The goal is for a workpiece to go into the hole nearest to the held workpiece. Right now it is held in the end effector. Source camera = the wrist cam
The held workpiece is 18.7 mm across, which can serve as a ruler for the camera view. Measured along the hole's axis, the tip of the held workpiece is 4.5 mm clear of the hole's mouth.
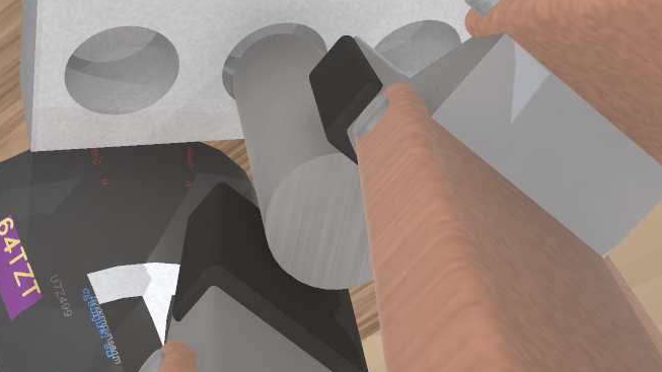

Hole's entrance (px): (275, 66)
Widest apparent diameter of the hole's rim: 110 px
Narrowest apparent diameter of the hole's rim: 78 px
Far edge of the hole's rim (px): (290, 100)
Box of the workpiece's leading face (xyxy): [232, 33, 331, 129]
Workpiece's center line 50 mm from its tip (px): (323, 183)
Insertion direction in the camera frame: [-0.27, -0.68, 0.68]
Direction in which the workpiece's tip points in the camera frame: [-0.08, -0.32, 0.94]
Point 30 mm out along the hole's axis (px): (326, 180)
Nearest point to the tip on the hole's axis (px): (282, 82)
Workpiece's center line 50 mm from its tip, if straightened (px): (379, 297)
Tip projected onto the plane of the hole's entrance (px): (275, 66)

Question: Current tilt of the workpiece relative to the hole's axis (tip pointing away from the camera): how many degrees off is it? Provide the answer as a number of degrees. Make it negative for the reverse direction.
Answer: +28

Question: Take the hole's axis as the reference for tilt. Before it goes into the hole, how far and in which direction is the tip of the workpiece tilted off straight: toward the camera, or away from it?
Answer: 28° away from the camera

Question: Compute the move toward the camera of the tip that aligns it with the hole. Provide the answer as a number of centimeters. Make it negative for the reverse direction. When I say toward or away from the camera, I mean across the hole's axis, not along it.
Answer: 0.0

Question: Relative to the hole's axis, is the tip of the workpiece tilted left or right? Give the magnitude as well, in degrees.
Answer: Right, 1°

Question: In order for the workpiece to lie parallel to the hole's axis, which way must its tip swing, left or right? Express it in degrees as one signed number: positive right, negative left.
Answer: -1
